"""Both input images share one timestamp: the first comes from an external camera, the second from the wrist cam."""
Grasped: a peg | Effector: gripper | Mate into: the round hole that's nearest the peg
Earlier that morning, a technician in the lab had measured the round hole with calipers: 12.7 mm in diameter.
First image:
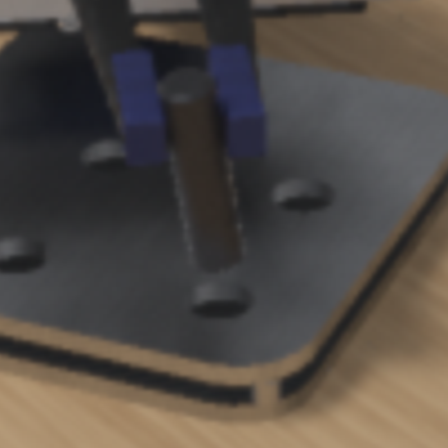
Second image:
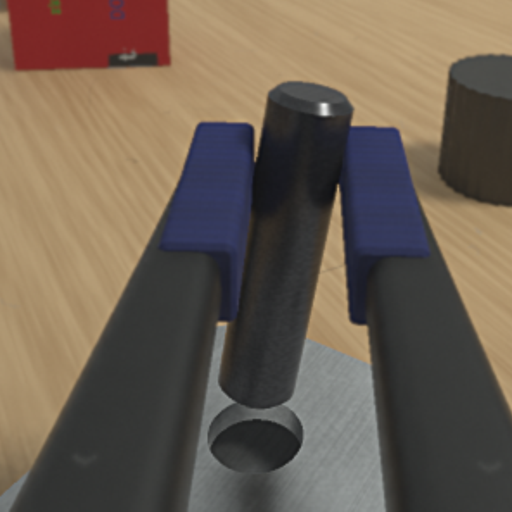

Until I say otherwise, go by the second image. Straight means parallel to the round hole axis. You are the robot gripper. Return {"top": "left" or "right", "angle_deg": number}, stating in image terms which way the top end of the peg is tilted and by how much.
{"top": "right", "angle_deg": 9}
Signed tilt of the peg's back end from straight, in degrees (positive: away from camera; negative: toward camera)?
+6°
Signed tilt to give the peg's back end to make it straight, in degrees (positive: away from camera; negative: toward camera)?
-6°
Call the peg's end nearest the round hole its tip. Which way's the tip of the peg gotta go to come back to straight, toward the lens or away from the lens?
Away
